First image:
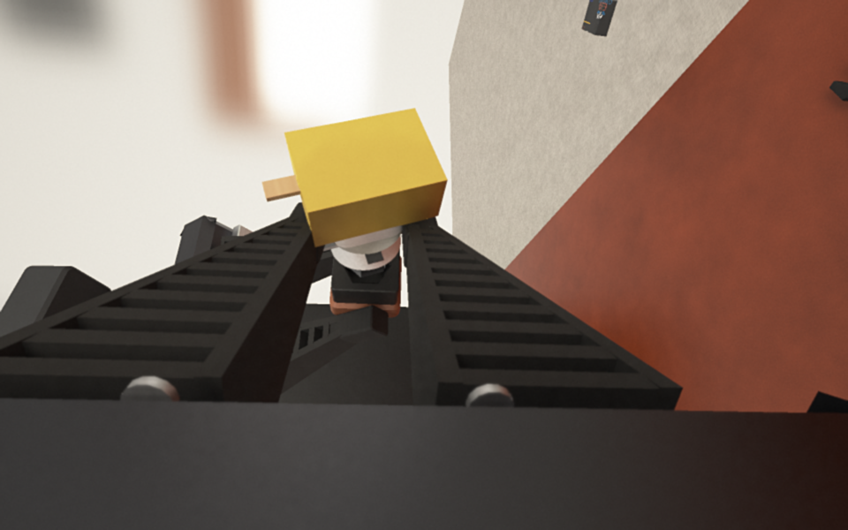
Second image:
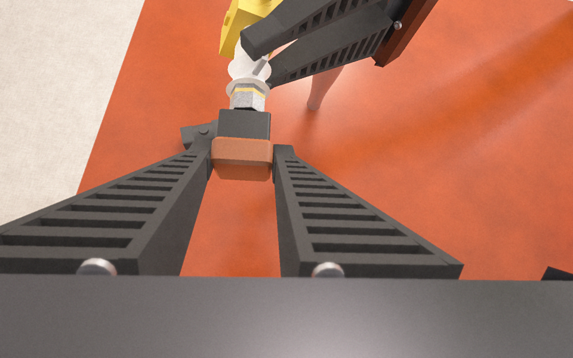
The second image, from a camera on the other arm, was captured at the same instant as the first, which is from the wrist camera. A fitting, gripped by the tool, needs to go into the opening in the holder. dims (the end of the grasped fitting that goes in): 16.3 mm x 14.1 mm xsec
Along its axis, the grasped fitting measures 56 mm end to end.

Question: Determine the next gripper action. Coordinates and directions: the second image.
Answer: Roll the fitting 20 degrees clockwise, as seen from its back end. Then push it straight in.
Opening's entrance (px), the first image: (366, 263)
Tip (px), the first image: (366, 258)
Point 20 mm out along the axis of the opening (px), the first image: (366, 236)
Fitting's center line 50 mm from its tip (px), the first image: (365, 170)
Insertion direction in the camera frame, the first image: [-0.11, 0.44, 0.89]
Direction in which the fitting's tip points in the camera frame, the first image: [-0.11, 0.44, 0.89]
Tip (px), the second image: (246, 114)
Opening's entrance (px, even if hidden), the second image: (246, 122)
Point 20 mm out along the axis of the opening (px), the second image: (248, 83)
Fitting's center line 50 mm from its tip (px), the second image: (253, 23)
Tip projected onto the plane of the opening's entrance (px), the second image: (245, 122)
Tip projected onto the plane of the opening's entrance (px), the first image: (366, 263)
